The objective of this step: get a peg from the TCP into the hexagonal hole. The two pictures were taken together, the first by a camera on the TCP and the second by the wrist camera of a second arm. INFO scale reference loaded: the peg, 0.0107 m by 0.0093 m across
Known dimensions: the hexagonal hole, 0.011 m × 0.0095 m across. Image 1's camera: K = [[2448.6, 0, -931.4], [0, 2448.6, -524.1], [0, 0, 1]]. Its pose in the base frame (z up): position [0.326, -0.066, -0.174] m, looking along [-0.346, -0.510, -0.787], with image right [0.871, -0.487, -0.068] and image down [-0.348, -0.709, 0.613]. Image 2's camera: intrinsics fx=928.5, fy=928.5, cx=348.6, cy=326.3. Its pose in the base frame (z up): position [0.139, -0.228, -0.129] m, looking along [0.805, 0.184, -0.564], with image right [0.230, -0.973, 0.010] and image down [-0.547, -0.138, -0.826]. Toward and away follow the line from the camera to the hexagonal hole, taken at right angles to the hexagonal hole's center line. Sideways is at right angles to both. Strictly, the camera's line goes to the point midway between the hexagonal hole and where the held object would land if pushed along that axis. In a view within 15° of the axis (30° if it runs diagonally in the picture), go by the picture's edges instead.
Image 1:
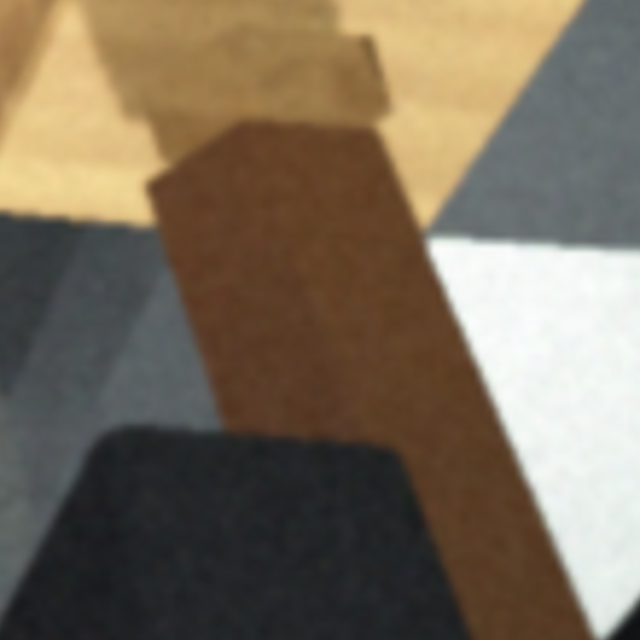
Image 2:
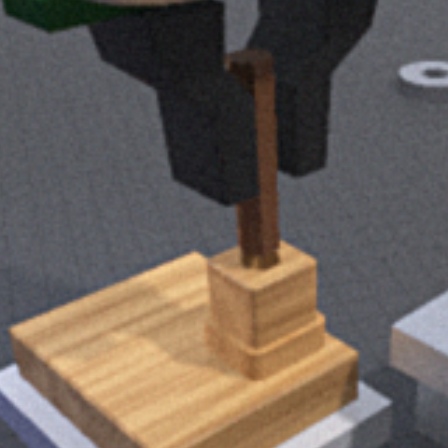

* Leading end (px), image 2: (258, 246)
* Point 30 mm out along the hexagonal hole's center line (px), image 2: (255, 144)
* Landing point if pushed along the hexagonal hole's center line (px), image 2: (259, 261)
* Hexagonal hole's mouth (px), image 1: (264, 101)
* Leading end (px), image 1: (272, 193)
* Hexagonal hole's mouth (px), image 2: (260, 259)
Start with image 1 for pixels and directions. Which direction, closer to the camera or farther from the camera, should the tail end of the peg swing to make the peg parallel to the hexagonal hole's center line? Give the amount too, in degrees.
0 degrees
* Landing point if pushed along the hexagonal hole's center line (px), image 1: (240, 107)
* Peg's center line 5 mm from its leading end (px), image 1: (312, 299)
